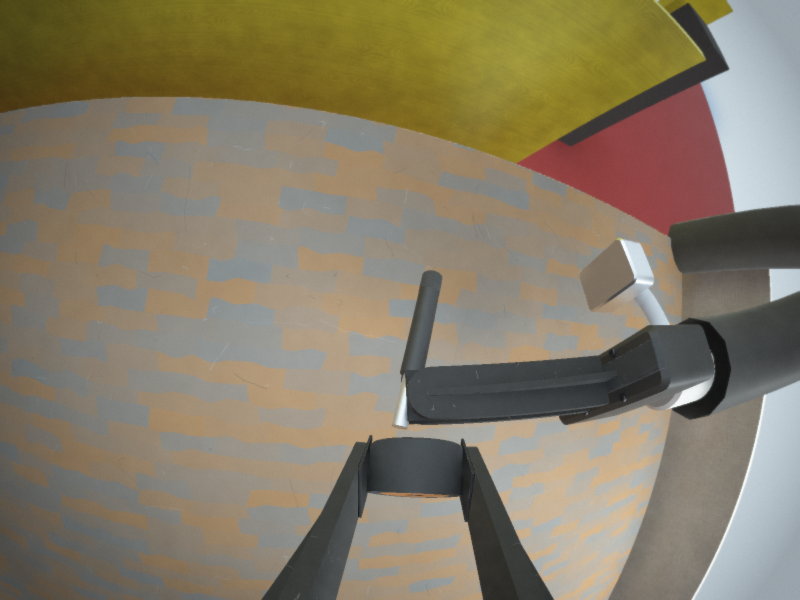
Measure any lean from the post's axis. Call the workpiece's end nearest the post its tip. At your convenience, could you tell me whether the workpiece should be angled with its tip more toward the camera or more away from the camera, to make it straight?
Toward
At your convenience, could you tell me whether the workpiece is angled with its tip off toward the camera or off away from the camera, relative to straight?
Away
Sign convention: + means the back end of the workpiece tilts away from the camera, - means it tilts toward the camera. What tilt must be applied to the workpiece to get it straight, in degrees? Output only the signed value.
+2
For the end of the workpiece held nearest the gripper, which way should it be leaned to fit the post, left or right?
left
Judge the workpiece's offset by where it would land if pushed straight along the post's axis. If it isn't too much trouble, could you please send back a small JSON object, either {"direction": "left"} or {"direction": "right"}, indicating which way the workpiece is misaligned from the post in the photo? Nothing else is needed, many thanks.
{"direction": "right"}
